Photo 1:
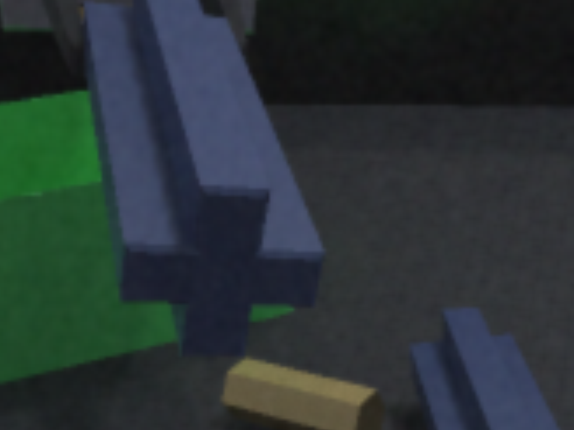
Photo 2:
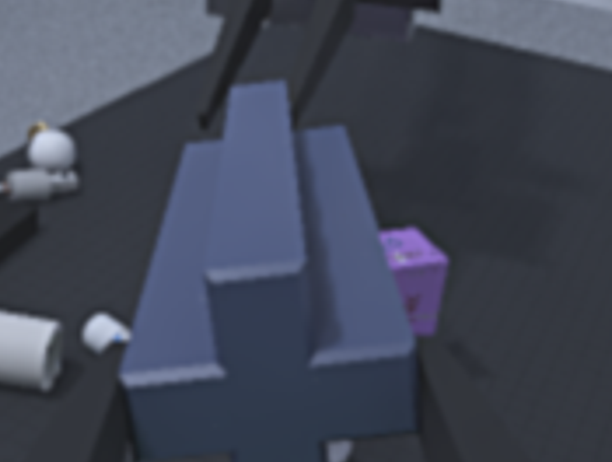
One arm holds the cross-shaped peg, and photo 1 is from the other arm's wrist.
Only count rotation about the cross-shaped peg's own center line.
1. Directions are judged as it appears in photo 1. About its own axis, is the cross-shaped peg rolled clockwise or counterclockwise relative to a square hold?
clockwise

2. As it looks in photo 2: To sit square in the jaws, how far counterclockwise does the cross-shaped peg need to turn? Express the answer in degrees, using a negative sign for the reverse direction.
-5.8

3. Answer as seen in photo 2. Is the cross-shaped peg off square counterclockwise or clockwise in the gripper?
counterclockwise
